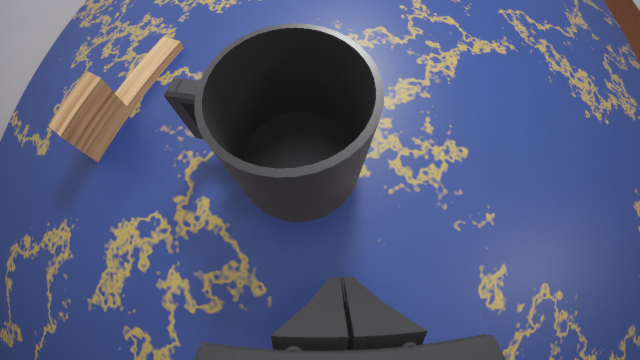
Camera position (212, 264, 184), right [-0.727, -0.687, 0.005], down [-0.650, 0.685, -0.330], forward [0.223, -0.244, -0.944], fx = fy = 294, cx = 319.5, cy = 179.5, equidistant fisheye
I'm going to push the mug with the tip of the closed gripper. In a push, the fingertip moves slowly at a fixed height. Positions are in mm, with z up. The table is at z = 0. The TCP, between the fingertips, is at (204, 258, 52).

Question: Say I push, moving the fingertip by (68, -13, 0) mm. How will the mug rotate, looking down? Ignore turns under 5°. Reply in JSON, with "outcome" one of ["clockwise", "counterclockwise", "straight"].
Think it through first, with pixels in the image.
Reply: The push goes from (341, 281) to (257, 162).
In the image, it goes mostly up.
The center of mass is at (285, 136). Projected to the push's height, it's at (281, 120).
The push's line passes left of the center of mass.
Pushing up, left of the center of mass, turns it clockwise.
Answer: {"outcome": "clockwise"}

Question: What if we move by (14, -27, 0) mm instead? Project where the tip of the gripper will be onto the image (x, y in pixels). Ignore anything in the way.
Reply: (357, 217)

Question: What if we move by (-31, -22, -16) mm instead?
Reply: (413, 288)

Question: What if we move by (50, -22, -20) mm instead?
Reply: (298, 186)
